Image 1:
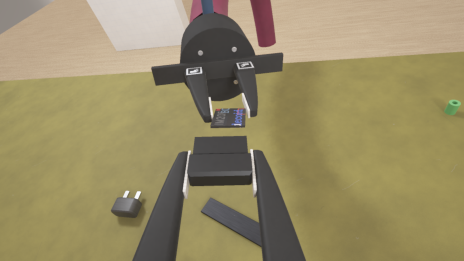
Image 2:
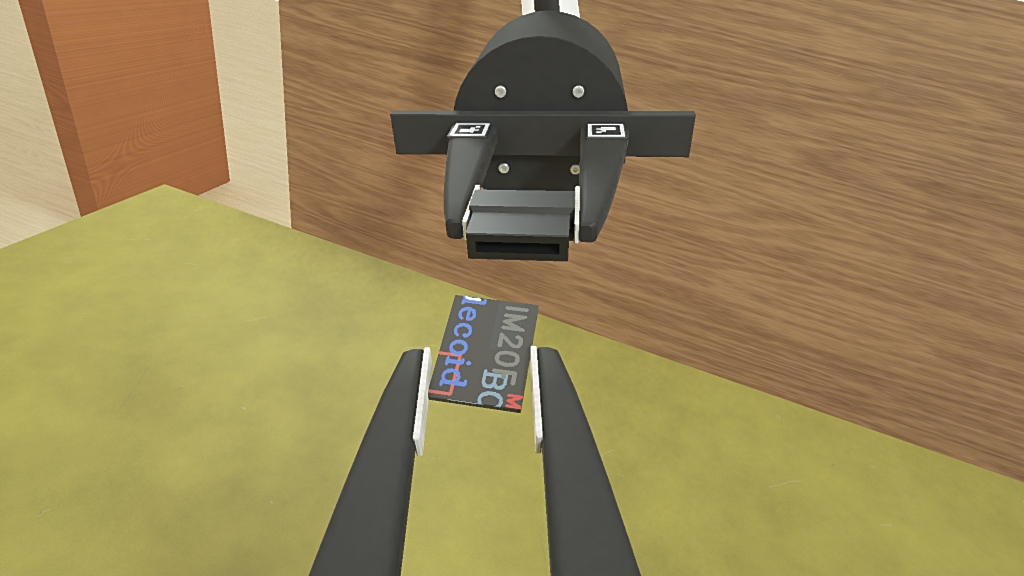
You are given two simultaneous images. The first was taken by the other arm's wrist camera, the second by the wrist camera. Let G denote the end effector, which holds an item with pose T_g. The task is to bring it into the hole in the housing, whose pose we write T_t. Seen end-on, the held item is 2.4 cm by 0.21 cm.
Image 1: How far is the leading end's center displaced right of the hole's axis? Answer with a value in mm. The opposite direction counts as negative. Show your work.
Leading end at [227, 126], hole at [221, 141]
Gap along the axis ≈ 19.5 mm
Pushed straight in, it lands at [227, 147]
Its miss has a component of 6.8 px right
Scale that way ≈ 1.6 px/mm
Offset = 6.8 / 1.6 = 4.2 mm
Final answer: 4.2
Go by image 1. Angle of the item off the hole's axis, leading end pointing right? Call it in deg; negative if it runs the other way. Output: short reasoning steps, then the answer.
Leading end at [227, 126]
30 mm back along its center line: [230, 110]
If it were straight, that would be at [227, 100]
The difference has a component of 3.4 px right
At about 1.28 px/mm, that's 3.4 / 1.28 = 2.7 mm
Its back end leans asin(2.7 / 30) = 5° that way, so its leading end points left
Final answer: -5
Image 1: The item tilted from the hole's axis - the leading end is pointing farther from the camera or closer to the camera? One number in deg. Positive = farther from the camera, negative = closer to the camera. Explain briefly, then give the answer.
Leading end at [227, 126]
30 mm back along its center line: [230, 110]
If it were straight, that would be at [227, 100]
The difference has a component of 9.1 px farther from the camera
At about 1.01 px/mm, that's 9.1 / 1.01 = 9.0 mm
Its back end leans asin(9.0 / 30) = 17° that way, so its leading end points closer to the camera
Final answer: -17
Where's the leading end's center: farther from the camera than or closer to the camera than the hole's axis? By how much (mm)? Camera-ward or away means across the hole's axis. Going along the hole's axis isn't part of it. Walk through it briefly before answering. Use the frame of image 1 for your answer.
Image 1: leading end at [227, 126], hole at [221, 141]
Image 2: leading end at [496, 301], hole at [517, 247]
Let g be the gap along the axis, d the offset away from image 1's camera, and s the offset to the right in image 1
s ≈ 4.2 mm
In image 1 it looks 10.0 mm out along the axis: 0.72 g - 0.69 d + 0.01 s = 10.0
In image 2 it looks 16.0 mm out along the axis: 0.52 g + 0.83 d + 0.19 s = 16.0
Solving: g = 19.6 mm, d = 6.0 mm
Final answer: 6.0 mm farther
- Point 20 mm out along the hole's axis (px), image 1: [221, 119]
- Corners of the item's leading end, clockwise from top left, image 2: [455, 294], [538, 304], [538, 308], [456, 298]
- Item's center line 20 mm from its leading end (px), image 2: [482, 363]
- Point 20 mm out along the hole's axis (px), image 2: [509, 285]
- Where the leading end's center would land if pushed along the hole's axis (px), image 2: [504, 264]
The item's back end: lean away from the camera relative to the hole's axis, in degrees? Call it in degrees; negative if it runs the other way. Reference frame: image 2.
18
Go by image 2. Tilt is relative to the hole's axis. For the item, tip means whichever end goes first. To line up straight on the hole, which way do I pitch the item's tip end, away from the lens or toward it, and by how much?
Away from the lens, 18°
